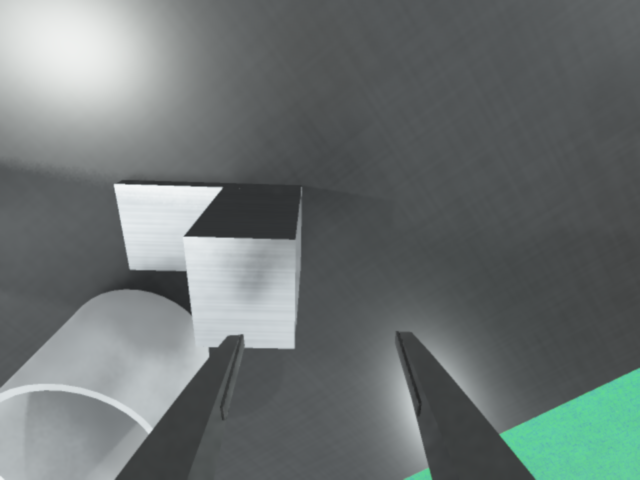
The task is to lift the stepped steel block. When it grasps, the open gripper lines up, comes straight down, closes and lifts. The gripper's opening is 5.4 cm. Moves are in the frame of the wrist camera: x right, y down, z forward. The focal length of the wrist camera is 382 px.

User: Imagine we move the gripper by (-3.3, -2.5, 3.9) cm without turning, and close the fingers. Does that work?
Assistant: Yes.

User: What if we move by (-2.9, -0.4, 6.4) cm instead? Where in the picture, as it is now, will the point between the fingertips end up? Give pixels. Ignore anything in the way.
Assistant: (265, 300)
